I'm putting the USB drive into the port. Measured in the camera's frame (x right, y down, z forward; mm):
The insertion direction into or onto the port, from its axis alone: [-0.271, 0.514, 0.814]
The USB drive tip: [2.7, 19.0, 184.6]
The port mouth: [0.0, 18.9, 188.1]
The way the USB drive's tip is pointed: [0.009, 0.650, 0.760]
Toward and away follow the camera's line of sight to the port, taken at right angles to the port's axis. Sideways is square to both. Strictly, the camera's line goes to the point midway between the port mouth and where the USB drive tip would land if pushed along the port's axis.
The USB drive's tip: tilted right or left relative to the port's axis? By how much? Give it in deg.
18° right

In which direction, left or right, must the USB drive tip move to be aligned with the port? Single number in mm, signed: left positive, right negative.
+2.6

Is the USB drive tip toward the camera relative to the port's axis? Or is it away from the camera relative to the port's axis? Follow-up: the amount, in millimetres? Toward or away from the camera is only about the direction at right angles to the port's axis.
0.9 mm toward
